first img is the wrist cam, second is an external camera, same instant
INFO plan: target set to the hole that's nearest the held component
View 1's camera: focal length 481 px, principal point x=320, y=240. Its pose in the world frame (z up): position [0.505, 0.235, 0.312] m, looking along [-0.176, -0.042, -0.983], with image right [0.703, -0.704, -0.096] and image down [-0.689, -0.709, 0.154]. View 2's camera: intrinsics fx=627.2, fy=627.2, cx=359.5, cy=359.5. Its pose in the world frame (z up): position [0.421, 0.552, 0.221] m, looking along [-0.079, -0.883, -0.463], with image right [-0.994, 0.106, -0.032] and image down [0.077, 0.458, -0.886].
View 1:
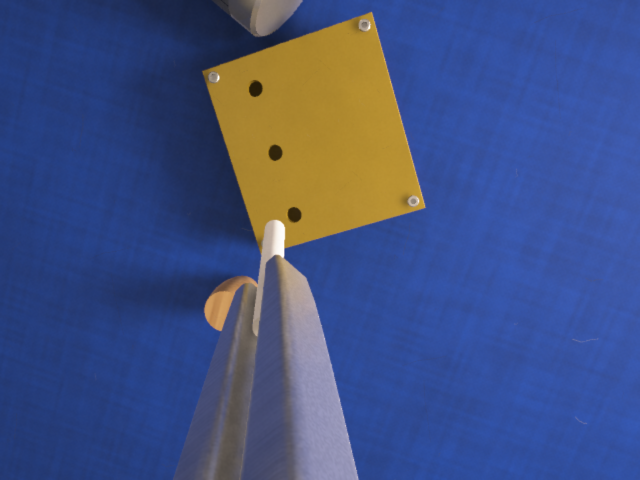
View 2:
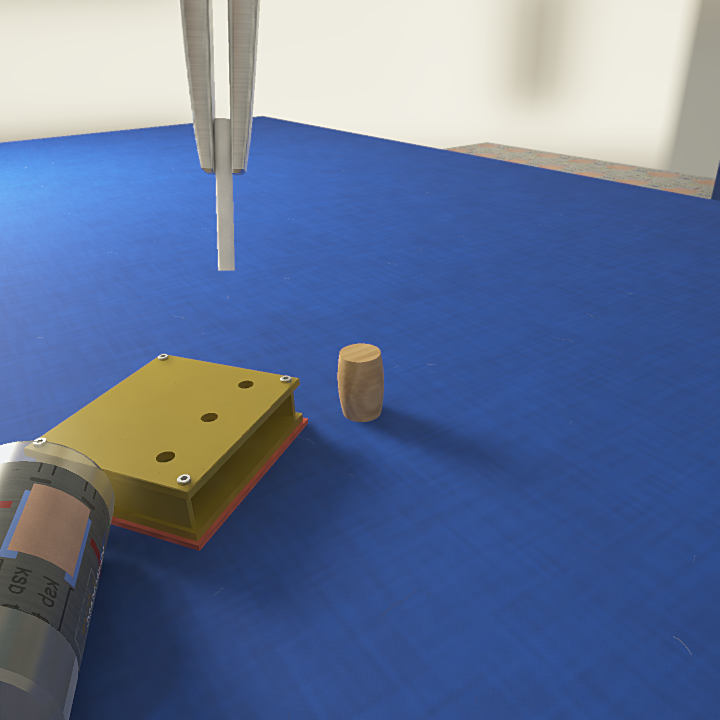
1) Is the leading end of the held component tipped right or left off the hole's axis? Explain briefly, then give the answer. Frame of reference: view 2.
Leading end at x=226, y=270
50 mm back along its center line: x=223, y=167
If it were straight, that would be at x=212, y=169
The difference has a component of 11.5 px right
At about 2.11 px/mm, that's 11.5 / 2.11 = 5.5 mm
Its rear end leans asin(5.5 / 50) = 6° that way, so its leading end points left
Answer: Left

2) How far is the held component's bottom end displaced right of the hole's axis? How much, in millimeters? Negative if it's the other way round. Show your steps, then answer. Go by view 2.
Leading end at x=226, y=270, hole at x=245, y=384
Gap along the axis ≈ 66.6 mm
Pushed straight in, it lands at x=242, y=384
Its miss has a component of 3.6 px left
Scale that way ≈ 1.83 px/mm
Offset = 3.6 / 1.83 = 2.0 mm
Answer: -2.0

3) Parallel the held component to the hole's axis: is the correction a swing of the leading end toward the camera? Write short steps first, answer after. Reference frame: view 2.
If it were straight, the held component would be seen about 71° from end-on
It's seen about 87° from end-on
Its rear end leans 87 - 71 = 16° away from the camera, so its leading end points toward the camera
Answer: No
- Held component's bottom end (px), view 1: x=274, y=229
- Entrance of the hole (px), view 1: x=293, y=214
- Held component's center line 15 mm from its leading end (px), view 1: x=273, y=243
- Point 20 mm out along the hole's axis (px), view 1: x=288, y=218
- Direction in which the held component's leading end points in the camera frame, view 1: [-0.06, -0.40, 0.91]
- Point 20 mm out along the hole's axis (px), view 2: x=241, y=352
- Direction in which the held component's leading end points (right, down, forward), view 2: [-0.01, 0.98, 0.19]
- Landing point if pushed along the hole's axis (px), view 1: x=297, y=213

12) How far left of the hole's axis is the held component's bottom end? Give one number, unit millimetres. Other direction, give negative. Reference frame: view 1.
-2.0

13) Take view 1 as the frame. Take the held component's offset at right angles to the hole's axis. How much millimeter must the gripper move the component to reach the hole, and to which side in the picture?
2.0 mm to the left
